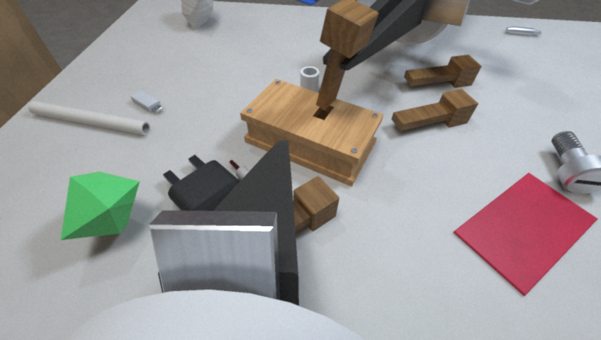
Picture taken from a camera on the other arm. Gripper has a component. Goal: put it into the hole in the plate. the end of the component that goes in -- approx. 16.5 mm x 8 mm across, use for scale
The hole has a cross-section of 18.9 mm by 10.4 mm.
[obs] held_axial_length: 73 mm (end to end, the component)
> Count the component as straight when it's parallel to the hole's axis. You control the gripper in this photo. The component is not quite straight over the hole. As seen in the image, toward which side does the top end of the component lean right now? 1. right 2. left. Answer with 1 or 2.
1
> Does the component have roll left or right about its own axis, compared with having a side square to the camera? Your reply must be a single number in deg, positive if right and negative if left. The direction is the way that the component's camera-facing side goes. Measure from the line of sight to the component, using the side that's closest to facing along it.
-23
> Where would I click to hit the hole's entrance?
[323, 111]
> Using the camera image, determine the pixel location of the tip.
[325, 102]
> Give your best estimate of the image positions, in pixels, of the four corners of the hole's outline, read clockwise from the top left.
[322, 103], [334, 107], [324, 120], [312, 116]
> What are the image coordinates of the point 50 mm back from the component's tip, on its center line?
[343, 44]
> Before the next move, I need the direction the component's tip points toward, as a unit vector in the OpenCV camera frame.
[-0.16, 0.58, 0.80]
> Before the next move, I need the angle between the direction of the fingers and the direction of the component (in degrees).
87 degrees
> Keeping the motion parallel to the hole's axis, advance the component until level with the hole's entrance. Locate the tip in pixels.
[325, 109]
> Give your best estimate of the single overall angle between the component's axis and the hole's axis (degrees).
9 degrees
